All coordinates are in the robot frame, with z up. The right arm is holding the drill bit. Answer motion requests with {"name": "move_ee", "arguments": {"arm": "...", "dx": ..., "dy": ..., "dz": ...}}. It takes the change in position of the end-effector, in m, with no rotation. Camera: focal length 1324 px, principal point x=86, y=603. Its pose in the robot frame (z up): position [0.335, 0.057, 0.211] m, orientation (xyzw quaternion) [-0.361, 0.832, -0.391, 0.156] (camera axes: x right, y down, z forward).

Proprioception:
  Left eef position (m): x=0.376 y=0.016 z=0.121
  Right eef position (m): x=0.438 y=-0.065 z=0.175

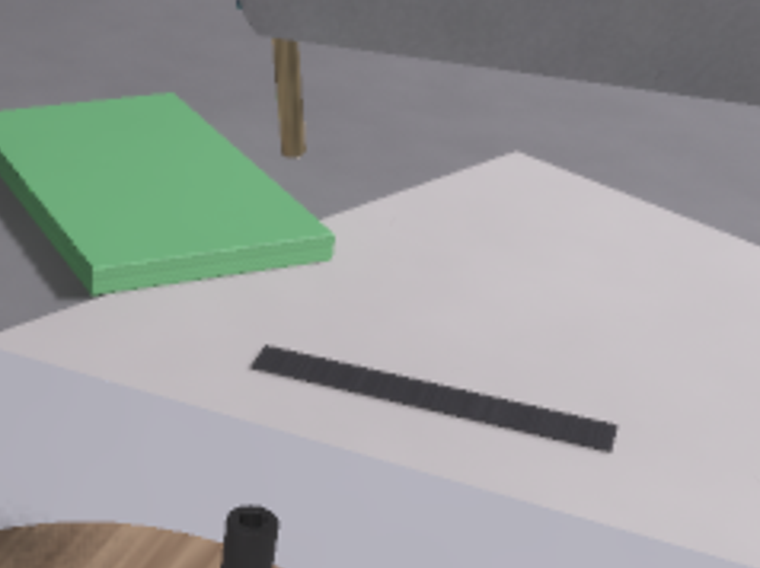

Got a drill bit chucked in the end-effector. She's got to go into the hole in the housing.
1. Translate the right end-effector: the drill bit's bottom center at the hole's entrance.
{"name": "move_ee", "arguments": {"arm": "right", "dx": -0.001, "dy": -0.001, "dz": -0.058}}
